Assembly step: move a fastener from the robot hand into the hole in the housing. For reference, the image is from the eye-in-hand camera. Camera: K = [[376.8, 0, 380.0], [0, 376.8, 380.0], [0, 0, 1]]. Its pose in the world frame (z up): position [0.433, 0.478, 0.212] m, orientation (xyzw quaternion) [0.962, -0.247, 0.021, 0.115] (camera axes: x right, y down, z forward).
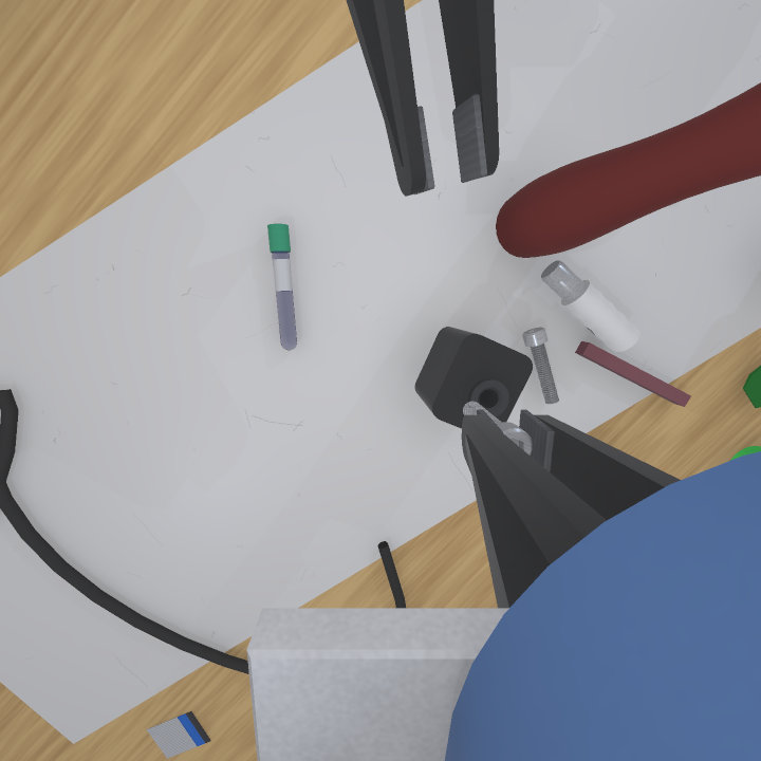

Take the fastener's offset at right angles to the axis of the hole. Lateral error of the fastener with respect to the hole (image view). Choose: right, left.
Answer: Left
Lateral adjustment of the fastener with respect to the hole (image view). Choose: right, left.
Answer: Right
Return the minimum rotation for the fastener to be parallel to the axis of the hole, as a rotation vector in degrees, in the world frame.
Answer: [3, 2, 0]
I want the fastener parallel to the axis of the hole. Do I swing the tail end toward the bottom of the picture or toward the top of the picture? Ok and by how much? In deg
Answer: down, 2 degrees
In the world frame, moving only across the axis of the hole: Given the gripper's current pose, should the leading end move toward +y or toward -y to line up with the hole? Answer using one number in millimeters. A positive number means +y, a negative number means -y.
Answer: -7.2
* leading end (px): [471, 410]
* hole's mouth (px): [490, 399]
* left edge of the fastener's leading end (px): [462, 410]
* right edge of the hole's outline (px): [499, 399]
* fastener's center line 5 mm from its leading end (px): [475, 413]
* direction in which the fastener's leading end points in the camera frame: [-0.04, -0.18, 0.98]
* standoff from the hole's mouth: 16.9 mm
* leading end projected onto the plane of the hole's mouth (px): [459, 399]
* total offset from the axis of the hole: 14.5 mm
